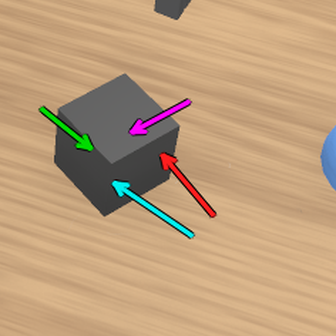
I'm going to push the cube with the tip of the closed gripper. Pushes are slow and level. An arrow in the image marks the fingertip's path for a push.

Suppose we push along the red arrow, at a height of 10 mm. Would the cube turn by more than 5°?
Yes.
